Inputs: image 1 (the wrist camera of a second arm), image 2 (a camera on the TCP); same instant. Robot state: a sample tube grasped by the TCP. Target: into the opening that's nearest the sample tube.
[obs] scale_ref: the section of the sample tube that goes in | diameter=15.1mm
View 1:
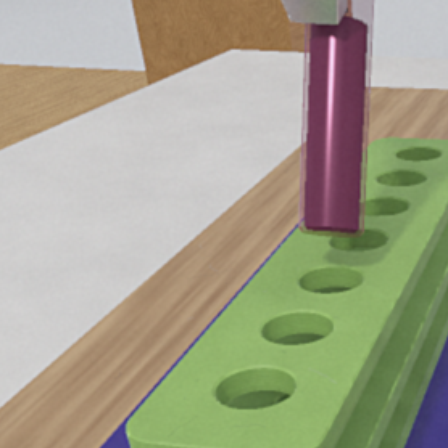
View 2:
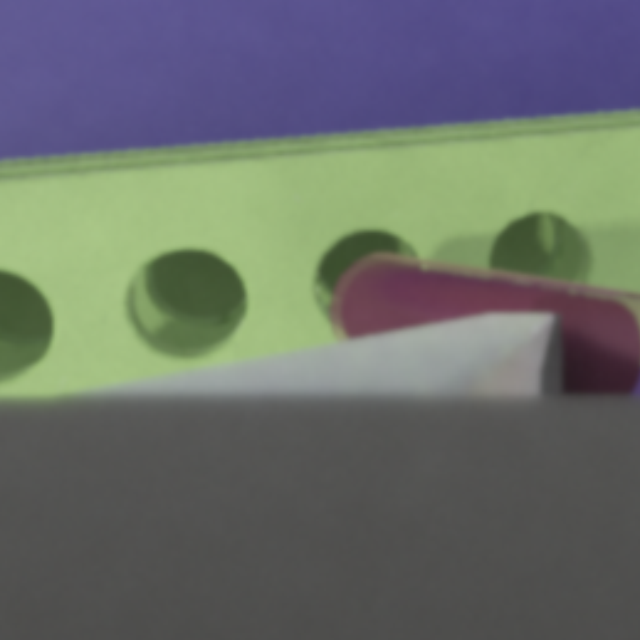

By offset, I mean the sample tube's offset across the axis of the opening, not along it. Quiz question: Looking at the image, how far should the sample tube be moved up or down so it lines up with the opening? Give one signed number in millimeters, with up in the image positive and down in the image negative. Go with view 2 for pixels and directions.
+1.1 mm

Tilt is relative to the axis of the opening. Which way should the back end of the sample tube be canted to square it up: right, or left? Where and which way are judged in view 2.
It should be canted left.

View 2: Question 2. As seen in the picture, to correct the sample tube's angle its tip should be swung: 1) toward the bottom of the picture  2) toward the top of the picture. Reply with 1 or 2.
2

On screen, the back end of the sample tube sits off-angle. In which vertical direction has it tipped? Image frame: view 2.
Up

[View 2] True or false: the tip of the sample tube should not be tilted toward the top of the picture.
False
